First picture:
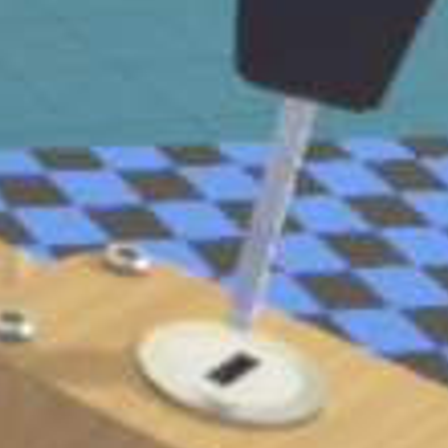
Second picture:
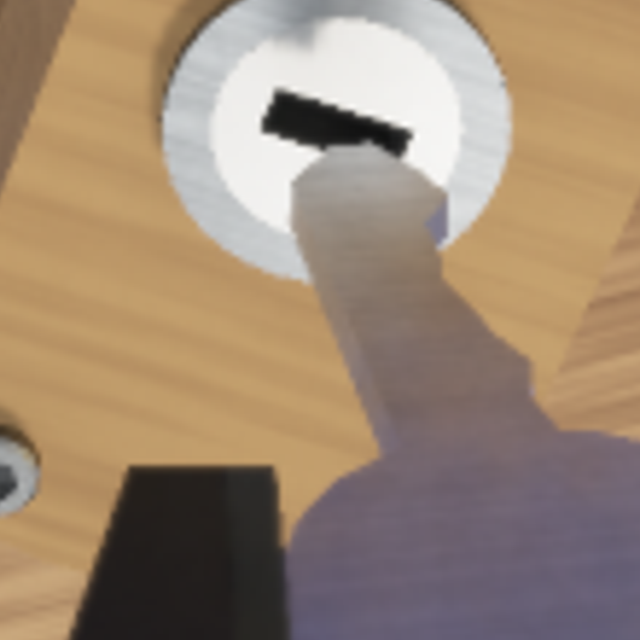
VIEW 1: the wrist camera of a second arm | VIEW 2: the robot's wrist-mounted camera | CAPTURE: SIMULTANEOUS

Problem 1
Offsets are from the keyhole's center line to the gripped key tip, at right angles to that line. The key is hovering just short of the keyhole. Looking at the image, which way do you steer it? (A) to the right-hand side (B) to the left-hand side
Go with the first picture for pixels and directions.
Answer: A
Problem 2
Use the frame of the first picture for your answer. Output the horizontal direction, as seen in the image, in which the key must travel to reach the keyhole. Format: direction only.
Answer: right
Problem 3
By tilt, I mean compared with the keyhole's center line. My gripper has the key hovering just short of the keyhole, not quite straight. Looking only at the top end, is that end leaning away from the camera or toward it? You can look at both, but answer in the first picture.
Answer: Away from the camera.
